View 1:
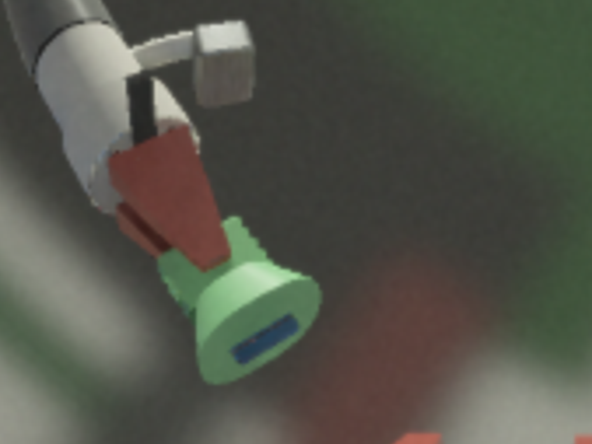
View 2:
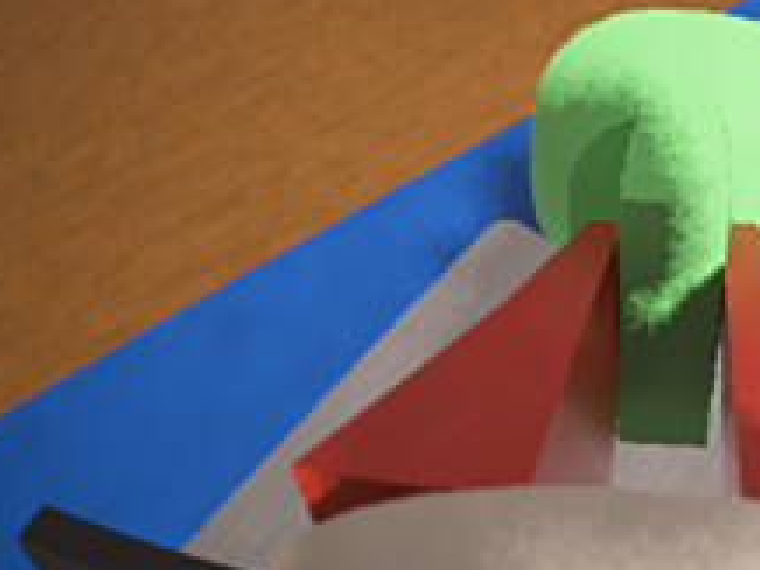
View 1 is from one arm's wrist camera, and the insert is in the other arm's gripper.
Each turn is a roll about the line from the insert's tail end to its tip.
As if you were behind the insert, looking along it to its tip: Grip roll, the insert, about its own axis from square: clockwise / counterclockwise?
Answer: Clockwise

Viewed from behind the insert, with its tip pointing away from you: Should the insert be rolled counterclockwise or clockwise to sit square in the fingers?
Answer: Counterclockwise
